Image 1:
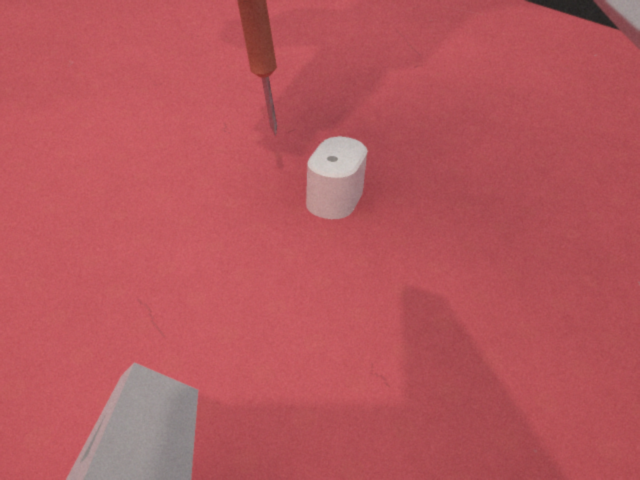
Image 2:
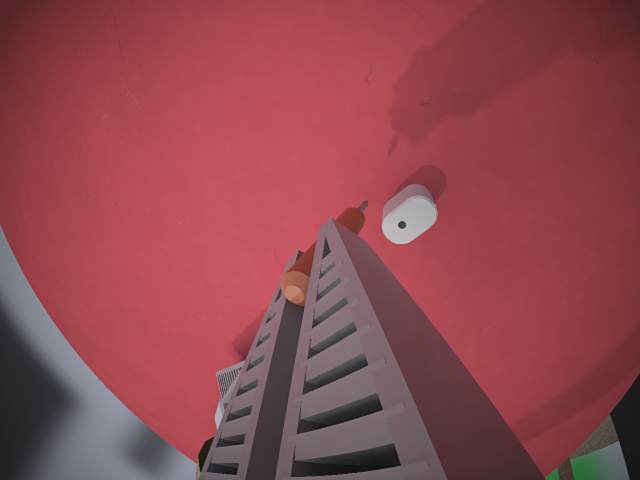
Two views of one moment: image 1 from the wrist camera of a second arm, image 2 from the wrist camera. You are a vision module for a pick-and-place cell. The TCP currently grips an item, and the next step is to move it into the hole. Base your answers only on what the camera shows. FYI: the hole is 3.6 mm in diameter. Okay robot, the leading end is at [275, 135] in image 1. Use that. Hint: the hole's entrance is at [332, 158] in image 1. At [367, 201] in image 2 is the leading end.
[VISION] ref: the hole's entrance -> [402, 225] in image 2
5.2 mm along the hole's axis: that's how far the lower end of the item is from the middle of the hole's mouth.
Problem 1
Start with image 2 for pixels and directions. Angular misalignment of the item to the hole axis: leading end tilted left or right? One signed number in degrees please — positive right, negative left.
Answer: 8
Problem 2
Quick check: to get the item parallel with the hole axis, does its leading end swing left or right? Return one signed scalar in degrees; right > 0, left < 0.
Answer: -8
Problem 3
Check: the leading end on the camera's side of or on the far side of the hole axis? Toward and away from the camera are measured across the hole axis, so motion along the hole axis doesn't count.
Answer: Camera's side
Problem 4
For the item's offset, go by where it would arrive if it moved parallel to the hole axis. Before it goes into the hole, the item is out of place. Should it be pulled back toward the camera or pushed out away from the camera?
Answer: Pushed out
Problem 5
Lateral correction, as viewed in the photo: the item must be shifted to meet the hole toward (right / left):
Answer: Right
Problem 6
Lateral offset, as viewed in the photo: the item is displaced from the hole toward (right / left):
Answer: Left
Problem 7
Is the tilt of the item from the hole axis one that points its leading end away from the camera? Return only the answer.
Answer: Yes
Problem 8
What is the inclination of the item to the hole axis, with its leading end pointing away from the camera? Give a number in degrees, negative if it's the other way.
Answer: 5
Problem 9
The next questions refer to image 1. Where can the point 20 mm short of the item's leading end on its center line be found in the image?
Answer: [264, 74]
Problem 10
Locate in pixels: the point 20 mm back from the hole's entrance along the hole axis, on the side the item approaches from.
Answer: [336, 100]
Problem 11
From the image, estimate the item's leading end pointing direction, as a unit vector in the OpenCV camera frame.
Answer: [0.11, 0.79, 0.60]
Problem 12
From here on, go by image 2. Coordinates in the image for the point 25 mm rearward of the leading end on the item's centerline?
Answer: [350, 222]
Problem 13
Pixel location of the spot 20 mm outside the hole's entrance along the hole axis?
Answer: [404, 249]
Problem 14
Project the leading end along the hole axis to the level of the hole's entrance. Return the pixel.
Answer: [368, 196]
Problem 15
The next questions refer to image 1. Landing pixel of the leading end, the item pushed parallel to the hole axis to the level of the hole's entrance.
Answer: [275, 150]
